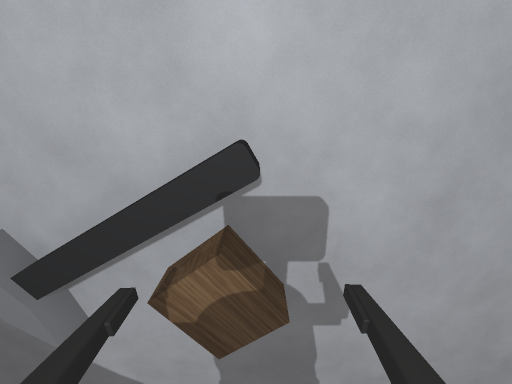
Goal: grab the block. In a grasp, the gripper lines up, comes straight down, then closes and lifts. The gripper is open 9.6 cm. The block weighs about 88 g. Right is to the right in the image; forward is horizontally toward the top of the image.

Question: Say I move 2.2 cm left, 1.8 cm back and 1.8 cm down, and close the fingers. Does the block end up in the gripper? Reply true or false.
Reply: false
